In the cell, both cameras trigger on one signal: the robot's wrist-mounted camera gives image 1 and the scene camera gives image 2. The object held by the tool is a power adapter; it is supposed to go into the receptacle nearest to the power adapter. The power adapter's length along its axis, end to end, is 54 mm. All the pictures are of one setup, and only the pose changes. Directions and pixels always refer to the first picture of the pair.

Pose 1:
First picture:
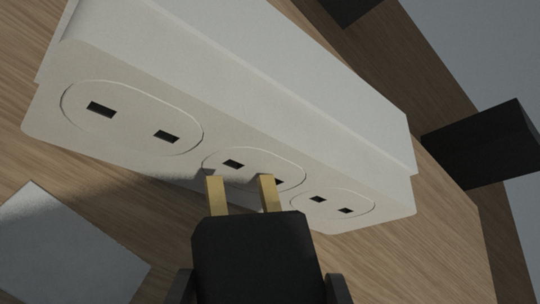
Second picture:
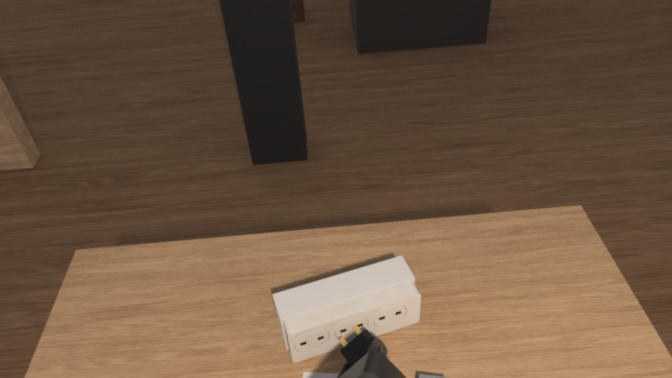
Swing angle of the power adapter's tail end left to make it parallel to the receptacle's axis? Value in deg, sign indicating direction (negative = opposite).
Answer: 14
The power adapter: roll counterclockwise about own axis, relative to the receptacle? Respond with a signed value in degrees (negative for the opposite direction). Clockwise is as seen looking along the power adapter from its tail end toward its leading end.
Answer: 21
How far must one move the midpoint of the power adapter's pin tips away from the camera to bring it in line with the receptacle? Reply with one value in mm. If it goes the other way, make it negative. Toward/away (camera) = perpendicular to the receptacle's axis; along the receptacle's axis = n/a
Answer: 2.7
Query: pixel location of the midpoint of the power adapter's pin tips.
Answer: (239, 176)

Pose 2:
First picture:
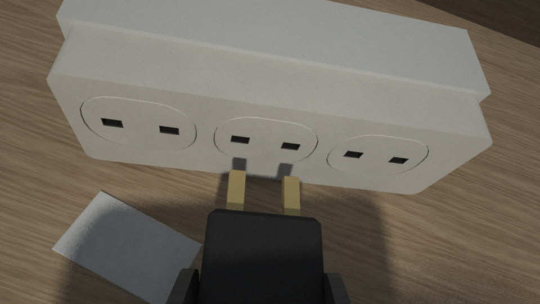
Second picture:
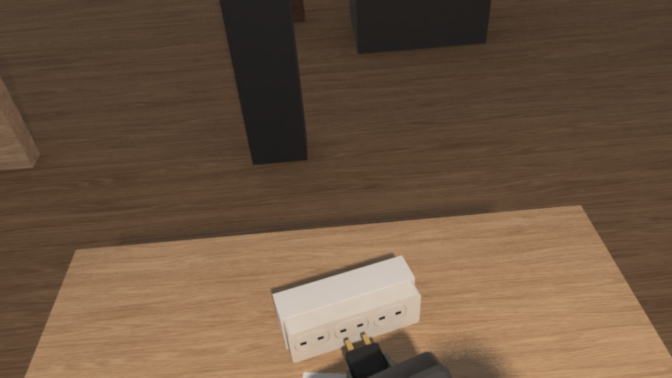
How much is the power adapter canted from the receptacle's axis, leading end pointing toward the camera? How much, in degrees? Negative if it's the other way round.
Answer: 0
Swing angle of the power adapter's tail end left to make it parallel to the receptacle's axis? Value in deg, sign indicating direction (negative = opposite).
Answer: 0
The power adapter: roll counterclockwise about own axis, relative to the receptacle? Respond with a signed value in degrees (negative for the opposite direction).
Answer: 0
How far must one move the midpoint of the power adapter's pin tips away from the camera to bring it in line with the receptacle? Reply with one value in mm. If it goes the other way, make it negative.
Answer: -0.2
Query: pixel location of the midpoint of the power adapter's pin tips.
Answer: (264, 174)

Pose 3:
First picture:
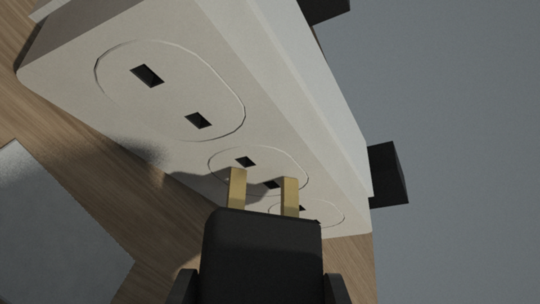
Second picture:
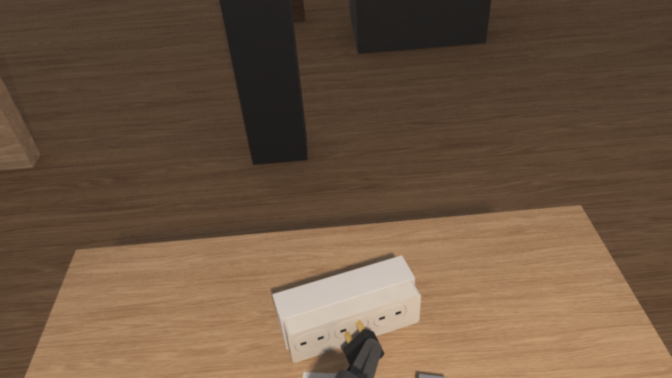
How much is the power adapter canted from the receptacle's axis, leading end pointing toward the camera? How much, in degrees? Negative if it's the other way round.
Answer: 1
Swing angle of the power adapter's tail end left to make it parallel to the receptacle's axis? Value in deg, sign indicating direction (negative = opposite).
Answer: 0
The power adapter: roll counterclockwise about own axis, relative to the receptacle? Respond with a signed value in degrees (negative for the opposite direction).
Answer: 43
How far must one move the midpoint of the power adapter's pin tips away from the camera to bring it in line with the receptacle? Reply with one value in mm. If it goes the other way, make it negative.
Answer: 0.3
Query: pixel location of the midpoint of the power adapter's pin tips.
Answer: (264, 174)

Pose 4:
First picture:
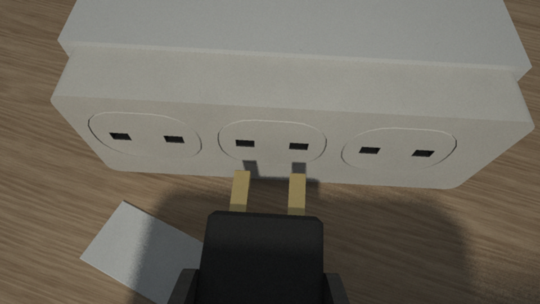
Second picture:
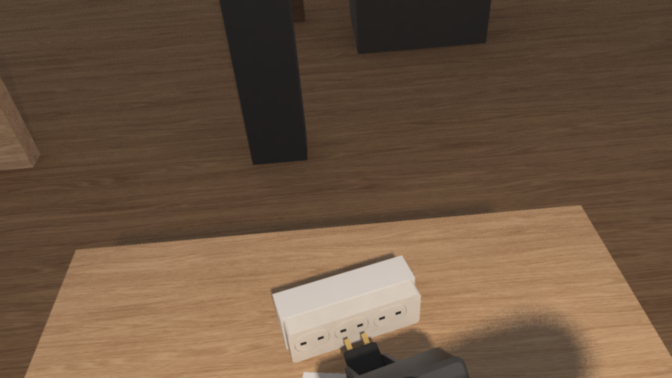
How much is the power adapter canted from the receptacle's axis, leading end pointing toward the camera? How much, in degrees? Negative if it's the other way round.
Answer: 1
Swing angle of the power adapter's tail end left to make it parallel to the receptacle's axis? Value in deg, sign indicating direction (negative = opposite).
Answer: -2
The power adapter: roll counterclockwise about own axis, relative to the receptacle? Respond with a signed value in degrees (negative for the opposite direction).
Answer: 4
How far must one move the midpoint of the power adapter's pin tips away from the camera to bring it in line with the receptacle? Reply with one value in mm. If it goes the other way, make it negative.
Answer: -2.9
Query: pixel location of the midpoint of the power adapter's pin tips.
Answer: (270, 173)

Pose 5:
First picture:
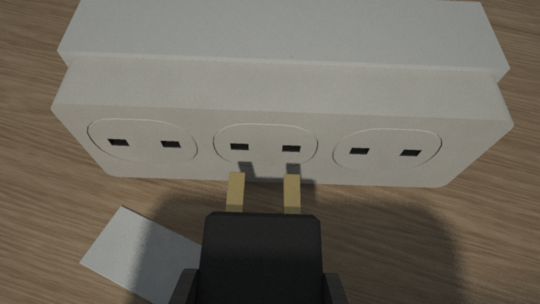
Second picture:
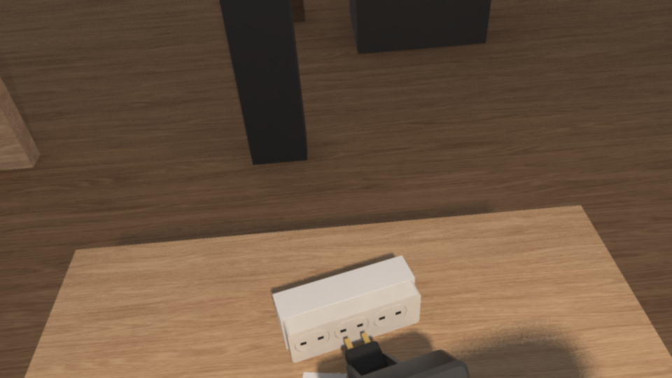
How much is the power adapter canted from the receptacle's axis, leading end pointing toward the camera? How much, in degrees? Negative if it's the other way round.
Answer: 0
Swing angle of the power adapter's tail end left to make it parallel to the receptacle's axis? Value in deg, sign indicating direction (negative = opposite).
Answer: 0
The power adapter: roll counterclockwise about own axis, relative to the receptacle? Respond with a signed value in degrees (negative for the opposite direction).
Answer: 0
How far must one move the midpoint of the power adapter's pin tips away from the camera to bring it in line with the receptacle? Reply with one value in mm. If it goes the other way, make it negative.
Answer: 0.0
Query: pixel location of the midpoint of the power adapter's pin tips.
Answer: (264, 174)
